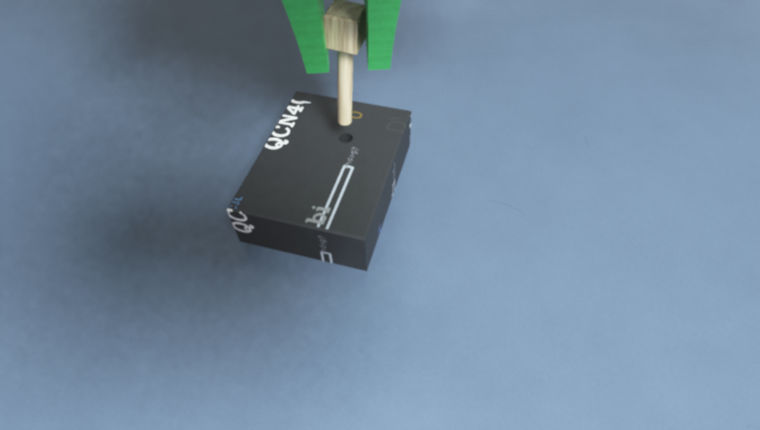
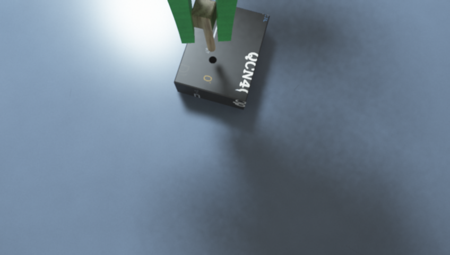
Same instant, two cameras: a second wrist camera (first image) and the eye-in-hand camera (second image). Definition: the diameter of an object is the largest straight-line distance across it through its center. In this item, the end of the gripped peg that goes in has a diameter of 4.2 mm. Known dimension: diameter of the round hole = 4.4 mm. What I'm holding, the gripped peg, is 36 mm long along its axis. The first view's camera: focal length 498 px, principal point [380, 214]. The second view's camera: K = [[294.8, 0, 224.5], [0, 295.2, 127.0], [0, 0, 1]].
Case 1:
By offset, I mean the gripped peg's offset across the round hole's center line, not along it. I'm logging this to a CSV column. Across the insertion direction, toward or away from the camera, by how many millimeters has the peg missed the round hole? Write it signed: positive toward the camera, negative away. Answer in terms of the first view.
2.4
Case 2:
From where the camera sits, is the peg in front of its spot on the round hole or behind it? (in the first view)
in front
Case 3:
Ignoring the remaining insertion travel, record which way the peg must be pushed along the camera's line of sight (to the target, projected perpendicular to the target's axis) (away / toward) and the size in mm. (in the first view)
Away, 2.4 mm
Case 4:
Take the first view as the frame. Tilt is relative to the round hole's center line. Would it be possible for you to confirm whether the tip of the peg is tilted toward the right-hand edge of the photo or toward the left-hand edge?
It is tilted toward the left-hand edge.
